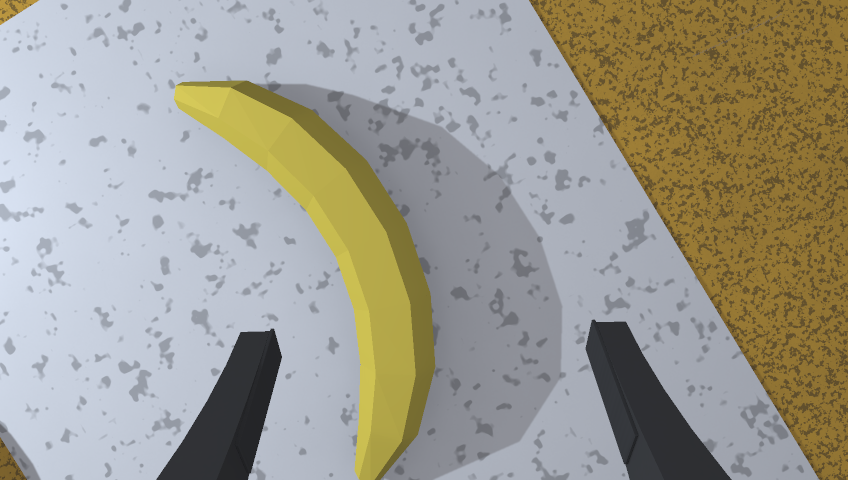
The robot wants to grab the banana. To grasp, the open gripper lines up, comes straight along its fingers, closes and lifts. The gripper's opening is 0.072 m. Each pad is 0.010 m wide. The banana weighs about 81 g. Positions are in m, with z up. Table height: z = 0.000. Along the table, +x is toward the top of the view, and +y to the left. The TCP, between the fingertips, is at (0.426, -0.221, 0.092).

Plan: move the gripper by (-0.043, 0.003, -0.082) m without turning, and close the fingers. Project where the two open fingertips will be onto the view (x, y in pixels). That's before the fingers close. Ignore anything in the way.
(330, 406) and (515, 402)

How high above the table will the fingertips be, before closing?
0.010 m

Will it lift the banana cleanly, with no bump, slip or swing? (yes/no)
yes

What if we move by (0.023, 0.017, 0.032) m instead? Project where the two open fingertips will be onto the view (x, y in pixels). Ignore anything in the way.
(121, 249) and (543, 237)
